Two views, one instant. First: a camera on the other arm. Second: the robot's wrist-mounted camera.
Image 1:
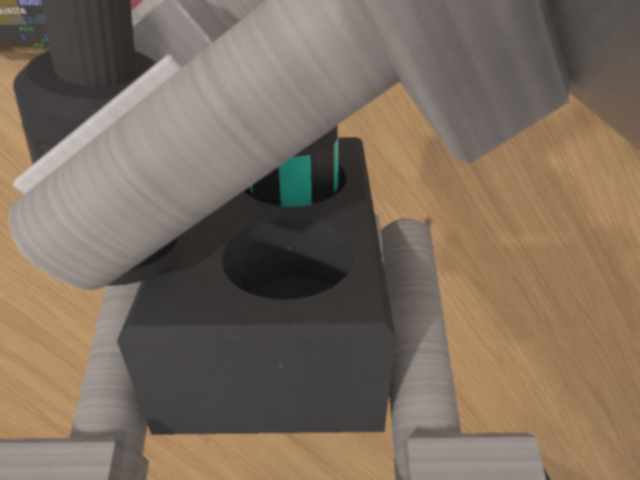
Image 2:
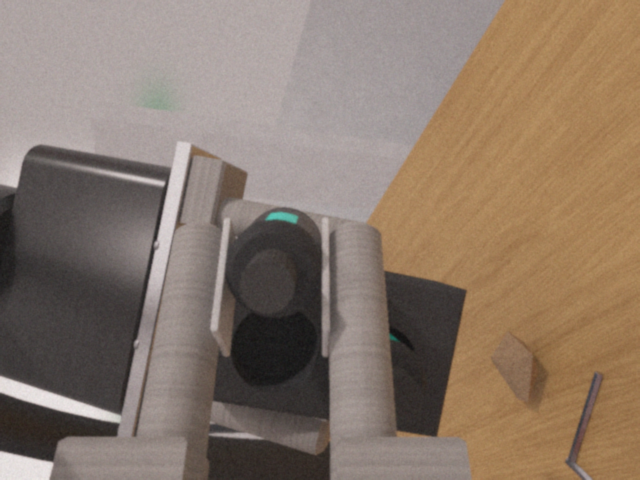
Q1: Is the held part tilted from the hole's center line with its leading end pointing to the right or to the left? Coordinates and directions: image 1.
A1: Left

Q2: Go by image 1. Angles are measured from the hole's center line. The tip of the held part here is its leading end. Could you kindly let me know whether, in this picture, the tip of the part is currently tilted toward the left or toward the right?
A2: The tip is tilted toward the left.

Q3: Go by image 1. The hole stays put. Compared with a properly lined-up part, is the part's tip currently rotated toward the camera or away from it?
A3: The tip is rotated 7.3° away from the camera.

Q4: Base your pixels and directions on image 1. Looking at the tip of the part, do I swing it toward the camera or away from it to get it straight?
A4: Toward

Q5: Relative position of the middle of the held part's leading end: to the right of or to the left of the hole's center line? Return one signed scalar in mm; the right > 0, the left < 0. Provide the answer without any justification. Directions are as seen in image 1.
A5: -31.0

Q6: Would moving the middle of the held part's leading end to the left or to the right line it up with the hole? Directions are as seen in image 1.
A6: Right

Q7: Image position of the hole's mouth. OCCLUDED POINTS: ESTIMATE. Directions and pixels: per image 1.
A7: (288,254)

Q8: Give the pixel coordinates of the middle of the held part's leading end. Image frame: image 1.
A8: (121,250)

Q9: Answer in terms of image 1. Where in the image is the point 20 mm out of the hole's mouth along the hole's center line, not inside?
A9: (283,164)

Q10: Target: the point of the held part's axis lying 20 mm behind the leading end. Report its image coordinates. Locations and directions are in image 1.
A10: (109,161)

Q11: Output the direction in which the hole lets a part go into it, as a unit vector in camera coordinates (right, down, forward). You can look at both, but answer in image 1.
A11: [0.01, 0.80, 0.60]

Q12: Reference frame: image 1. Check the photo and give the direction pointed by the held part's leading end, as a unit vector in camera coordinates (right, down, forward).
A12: [-0.16, 0.74, 0.65]

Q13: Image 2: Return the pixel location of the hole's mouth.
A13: (275,349)

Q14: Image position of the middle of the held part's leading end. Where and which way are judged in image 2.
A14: (284,243)

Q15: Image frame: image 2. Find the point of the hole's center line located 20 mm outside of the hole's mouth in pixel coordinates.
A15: (277,367)

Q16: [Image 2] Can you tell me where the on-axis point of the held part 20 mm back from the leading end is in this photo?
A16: (278,258)

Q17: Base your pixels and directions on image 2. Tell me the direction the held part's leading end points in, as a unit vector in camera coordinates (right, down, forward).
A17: [0.01, -0.17, 0.99]

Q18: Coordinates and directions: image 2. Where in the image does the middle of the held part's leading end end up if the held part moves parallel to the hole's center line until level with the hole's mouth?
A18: (284,243)

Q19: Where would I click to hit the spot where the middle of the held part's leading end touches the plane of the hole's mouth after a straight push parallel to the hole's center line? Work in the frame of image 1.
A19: (126,268)
